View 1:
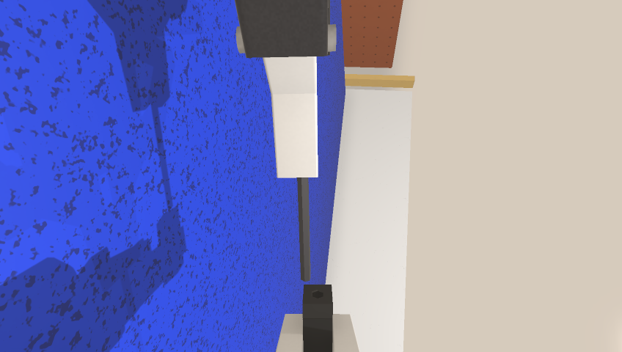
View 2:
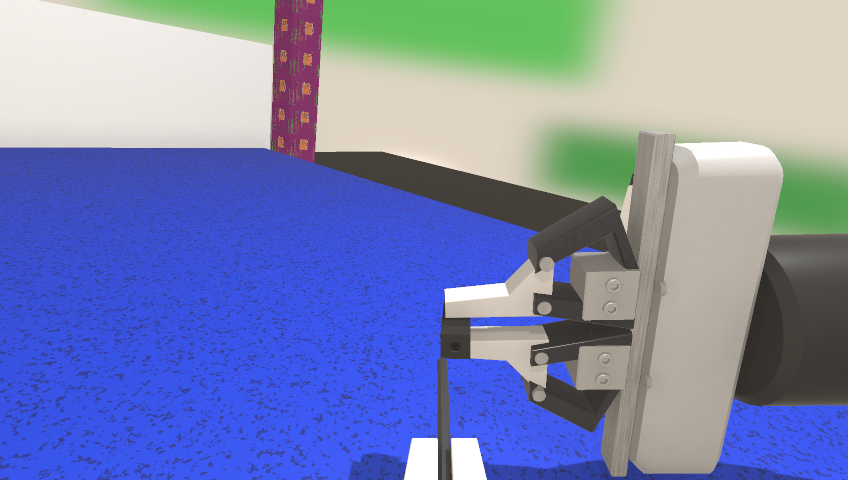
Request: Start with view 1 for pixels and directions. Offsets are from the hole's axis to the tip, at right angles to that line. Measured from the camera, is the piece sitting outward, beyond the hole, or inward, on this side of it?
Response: Outward
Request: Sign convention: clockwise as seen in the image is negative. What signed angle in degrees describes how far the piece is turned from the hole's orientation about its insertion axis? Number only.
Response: -11
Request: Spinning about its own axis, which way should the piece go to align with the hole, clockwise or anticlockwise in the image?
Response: It should go anticlockwise.
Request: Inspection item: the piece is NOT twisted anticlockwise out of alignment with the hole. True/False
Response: True
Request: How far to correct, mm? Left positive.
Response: -3.6 mm
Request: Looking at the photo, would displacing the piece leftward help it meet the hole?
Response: No
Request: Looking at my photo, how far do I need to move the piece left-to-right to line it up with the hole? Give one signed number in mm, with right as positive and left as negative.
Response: +3.6 mm
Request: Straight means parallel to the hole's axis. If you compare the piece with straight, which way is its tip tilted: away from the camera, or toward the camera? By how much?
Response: Away from the camera, 4 degrees
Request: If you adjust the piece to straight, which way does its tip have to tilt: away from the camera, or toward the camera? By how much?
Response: Toward the camera, 4 degrees
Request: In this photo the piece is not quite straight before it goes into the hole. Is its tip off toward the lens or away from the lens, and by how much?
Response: Away from the lens, 4°
